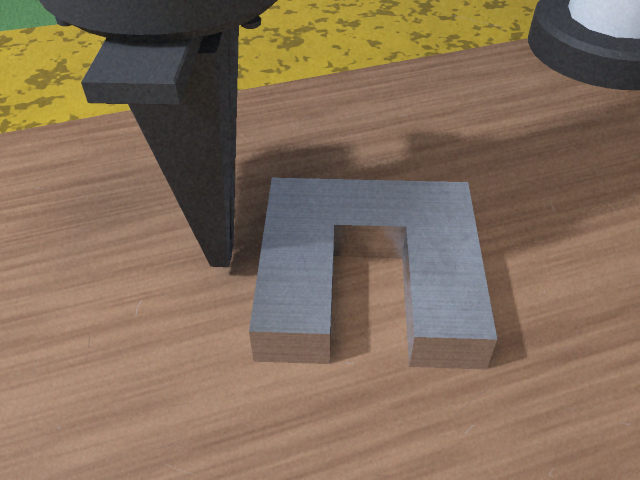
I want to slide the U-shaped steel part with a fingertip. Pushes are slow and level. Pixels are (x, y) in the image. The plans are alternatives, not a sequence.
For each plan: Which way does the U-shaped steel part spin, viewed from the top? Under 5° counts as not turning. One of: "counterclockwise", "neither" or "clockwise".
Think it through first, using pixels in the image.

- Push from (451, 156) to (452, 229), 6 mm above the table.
Center of mass: (369, 257)
Looking along the push, its line passes 32 mm left of the center of mass.
Pushing on the left turns it clockwise.
Answer: clockwise

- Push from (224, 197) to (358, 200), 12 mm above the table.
Center of mass: (369, 257)
Looking along the push, its line passes 27 mm left of the center of mass.
Pushing on the left turns it clockwise.
Answer: clockwise

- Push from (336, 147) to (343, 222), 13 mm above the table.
Center of mass: (369, 257)
Looking along the push, its line passes 9 mm right of the center of mass.
Pushing on the right turns it counterclockwise.
Answer: counterclockwise

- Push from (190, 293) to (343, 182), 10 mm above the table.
Center of mass: (369, 257)
Looking along the push, its line passes 35 mm left of the center of mass.
Pushing on the left turns it clockwise.
Answer: clockwise

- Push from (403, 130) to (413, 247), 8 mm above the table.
Center of mass: (369, 257)
Looking along the push, its line passes 17 mm left of the center of mass.
Pushing on the left turns it clockwise.
Answer: clockwise

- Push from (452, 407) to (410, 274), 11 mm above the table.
Center of mass: (369, 257)
Looking along the push, its line passes 13 mm right of the center of mass.
Pushing on the right turns it counterclockwise.
Answer: counterclockwise

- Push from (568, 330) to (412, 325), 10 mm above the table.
Center of mass: (369, 257)
Looking along the push, its line passes 31 mm left of the center of mass.
Pushing on the left turns it clockwise.
Answer: clockwise

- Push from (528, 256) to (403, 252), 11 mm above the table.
Center of mass: (369, 257)
Looking along the push, its line passes 1 mm right of the center of mass.
That leaves almost no lever to turn it.
Answer: neither
